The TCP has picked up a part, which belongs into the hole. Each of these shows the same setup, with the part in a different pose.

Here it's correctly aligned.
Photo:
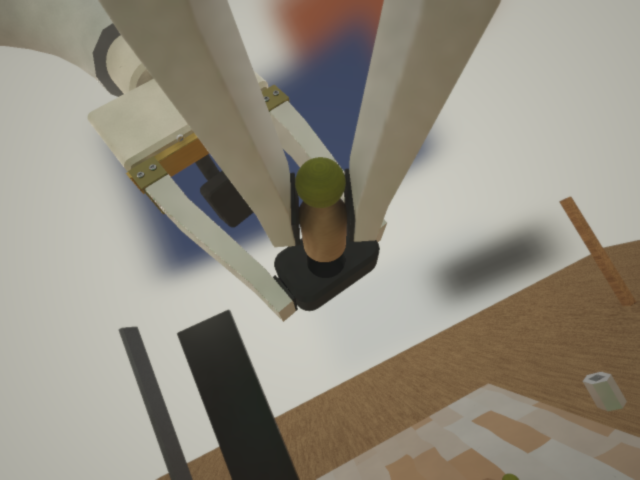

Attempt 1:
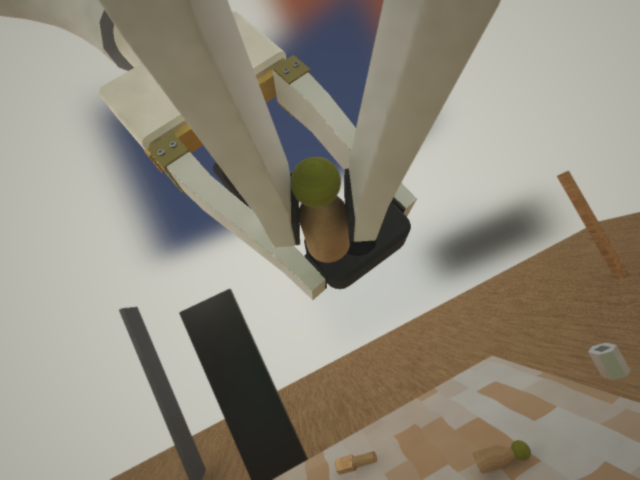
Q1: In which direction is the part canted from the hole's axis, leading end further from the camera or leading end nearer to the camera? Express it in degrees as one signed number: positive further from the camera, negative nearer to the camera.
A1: -4
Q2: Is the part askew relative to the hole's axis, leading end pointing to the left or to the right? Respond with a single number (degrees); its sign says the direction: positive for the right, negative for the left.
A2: 5
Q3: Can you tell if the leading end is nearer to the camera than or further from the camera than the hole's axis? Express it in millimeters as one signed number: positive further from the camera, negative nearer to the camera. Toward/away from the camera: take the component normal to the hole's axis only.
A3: -9.6

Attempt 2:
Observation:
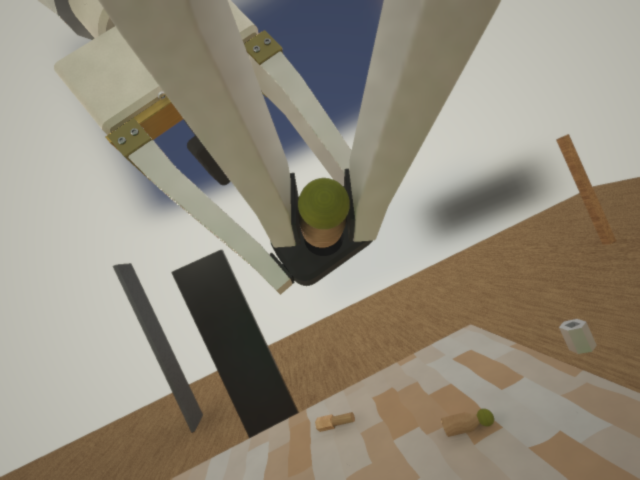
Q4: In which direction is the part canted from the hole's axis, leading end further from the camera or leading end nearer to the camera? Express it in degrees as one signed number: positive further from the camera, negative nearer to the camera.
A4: 10
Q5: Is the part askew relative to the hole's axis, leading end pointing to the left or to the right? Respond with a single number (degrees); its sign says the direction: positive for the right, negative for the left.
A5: -1
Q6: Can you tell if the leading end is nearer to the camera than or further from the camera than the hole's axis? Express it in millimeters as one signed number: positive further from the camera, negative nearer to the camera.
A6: 1.6

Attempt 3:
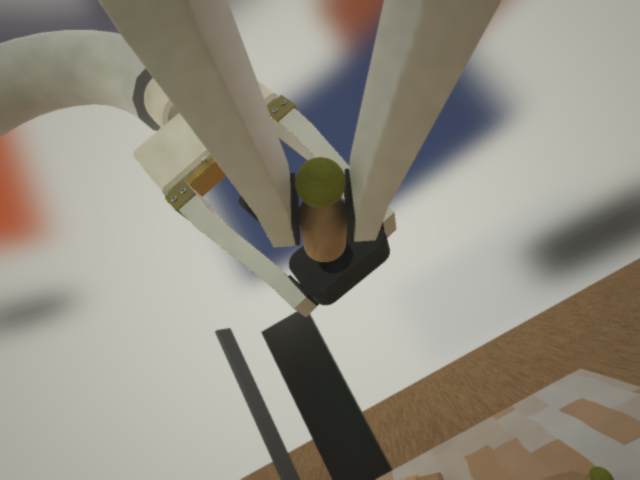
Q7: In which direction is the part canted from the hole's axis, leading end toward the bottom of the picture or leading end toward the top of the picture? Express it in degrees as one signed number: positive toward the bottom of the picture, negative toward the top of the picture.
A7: 1
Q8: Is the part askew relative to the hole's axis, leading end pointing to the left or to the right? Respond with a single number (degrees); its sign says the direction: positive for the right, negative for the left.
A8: -14
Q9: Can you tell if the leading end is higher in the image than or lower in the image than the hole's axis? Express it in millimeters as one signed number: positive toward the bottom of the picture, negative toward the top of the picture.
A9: 4.9

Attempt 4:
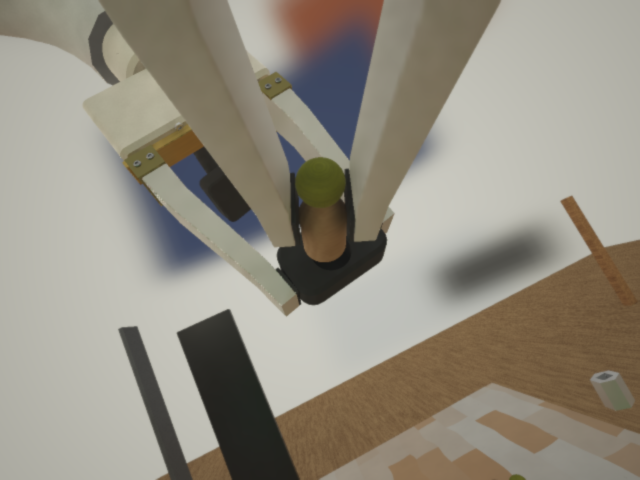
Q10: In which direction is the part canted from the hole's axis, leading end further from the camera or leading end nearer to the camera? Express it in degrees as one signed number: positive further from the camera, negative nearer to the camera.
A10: 0
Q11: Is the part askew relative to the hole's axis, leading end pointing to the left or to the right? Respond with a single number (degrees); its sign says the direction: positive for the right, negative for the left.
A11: 0
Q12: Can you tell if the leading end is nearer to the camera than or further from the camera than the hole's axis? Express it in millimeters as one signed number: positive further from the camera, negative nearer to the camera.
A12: -0.2

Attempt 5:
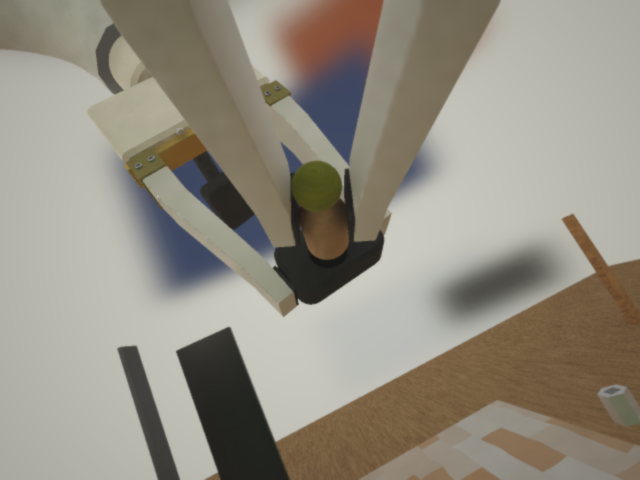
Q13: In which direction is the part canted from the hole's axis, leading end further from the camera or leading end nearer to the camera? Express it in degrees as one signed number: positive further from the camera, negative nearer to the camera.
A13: 7
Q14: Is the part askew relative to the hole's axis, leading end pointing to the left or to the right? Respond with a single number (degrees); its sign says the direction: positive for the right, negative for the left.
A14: 3
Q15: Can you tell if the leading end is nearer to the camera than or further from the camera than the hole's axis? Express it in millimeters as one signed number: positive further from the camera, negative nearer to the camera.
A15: -0.1

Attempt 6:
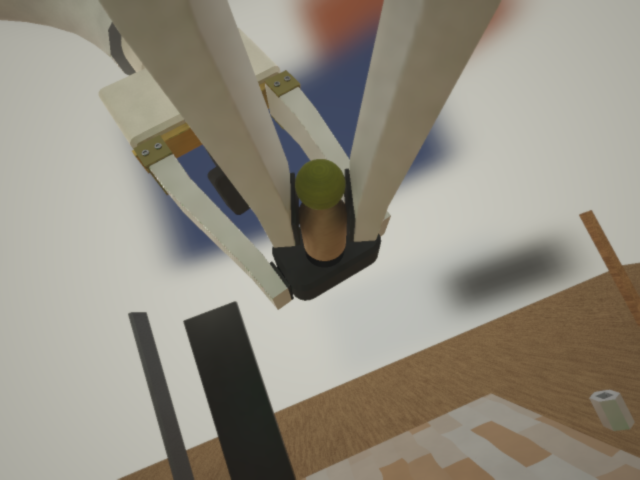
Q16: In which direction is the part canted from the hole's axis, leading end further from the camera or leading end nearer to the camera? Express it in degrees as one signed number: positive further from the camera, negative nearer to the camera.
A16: 2
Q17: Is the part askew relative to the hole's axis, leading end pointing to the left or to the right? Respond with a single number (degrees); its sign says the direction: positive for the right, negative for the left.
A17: 0
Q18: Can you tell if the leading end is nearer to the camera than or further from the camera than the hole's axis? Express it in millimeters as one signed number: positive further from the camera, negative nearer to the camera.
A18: -2.1

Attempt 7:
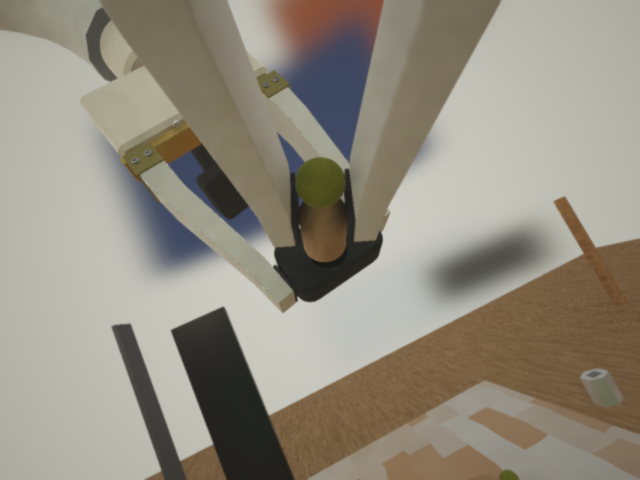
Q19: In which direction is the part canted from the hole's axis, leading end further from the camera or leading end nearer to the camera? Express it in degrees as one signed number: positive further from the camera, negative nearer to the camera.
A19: 0
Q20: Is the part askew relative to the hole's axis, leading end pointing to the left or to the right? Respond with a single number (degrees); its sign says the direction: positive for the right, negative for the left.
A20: 1
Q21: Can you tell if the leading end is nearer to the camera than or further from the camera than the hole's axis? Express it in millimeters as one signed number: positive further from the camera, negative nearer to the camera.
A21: -2.3
